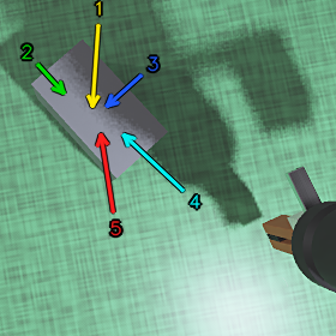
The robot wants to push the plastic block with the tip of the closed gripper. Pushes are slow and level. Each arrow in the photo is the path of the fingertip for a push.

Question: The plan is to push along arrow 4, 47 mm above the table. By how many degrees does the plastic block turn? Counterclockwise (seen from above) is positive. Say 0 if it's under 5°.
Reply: 0
